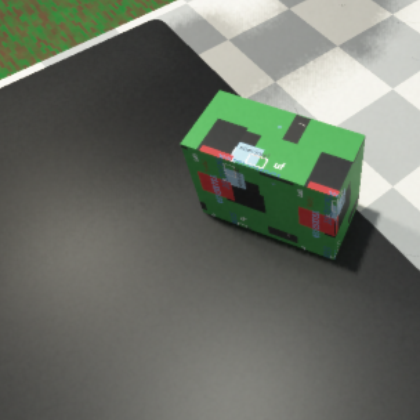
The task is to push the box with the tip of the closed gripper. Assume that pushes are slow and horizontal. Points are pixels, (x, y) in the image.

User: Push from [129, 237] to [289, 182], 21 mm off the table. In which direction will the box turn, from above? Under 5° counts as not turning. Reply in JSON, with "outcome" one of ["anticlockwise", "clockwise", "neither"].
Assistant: {"outcome": "clockwise"}
